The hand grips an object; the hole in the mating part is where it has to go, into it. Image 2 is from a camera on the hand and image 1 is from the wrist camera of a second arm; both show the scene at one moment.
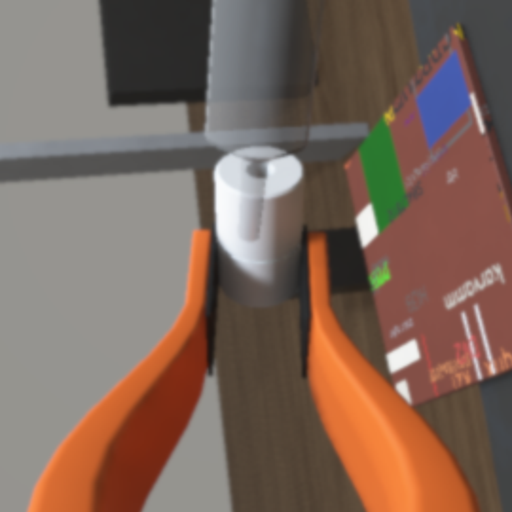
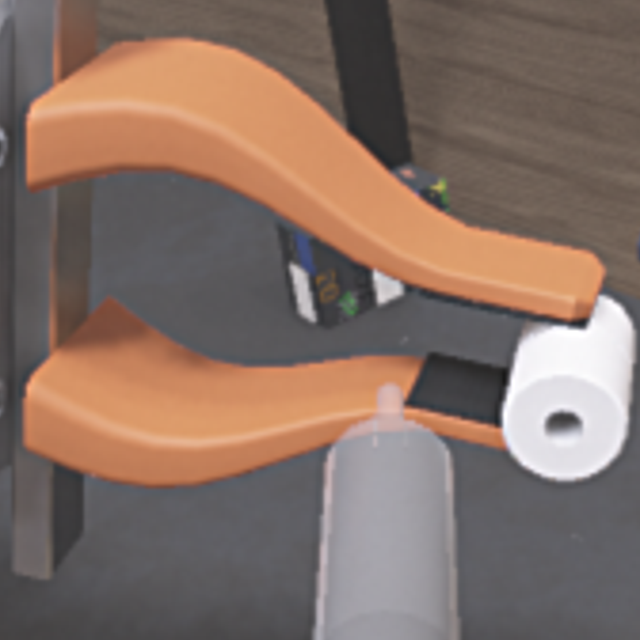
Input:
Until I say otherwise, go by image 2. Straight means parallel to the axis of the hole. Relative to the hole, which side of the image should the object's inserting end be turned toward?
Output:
Right
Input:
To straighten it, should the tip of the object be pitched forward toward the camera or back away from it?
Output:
The tip should be pitched back away from the camera.
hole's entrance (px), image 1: (259, 169)
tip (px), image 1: (248, 236)
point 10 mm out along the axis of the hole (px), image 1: (260, 116)
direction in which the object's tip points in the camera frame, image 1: [-0.07, 0.91, 0.42]
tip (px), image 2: (390, 395)
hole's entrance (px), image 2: (563, 427)
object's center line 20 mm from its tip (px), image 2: (388, 496)
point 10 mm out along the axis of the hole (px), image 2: (556, 469)
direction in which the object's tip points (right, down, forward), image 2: [0.02, -0.61, 0.79]
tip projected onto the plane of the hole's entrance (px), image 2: (394, 384)
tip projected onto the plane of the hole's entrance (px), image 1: (248, 251)
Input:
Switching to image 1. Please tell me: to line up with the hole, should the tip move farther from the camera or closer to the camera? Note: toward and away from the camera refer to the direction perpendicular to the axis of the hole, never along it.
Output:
farther
